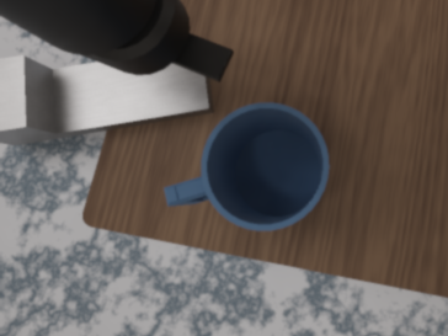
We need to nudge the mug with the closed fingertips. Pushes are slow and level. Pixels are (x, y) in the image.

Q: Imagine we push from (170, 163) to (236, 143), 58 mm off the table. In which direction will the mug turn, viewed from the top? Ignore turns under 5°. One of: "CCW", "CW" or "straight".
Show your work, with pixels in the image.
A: In the image, it goes mostly right.
The center of mass is at (265, 172). Projected to the push's height, it's at (261, 170).
The push's line passes above the center of mass.
Pushing right, above the center of mass, turns it clockwise.
Answer: CW
